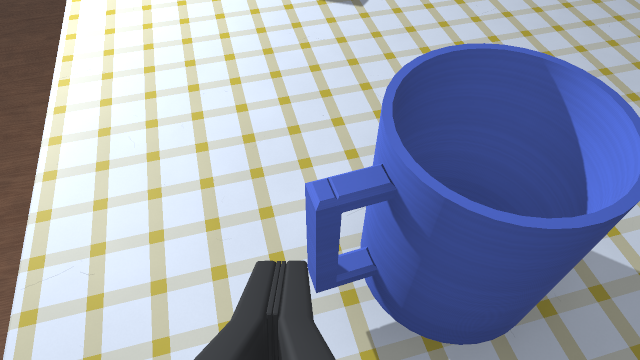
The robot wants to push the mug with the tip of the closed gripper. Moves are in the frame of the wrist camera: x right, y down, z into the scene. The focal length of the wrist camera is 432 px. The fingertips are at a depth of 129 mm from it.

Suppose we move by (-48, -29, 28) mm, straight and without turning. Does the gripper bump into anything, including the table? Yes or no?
No
